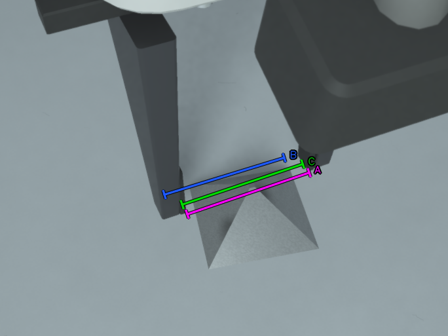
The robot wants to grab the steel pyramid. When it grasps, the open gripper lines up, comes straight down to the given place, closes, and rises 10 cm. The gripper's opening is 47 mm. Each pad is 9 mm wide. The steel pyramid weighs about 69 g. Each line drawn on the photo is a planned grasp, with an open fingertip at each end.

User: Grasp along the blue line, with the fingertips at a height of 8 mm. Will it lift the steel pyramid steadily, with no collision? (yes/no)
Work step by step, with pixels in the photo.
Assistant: Open fingertips: (164, 194) and (284, 157)
Way in: clear.
The fingers overlap it by 1 mm from their tips.
They meet a corner or a slope.
That's too steep for friction to hold.
Answer: no
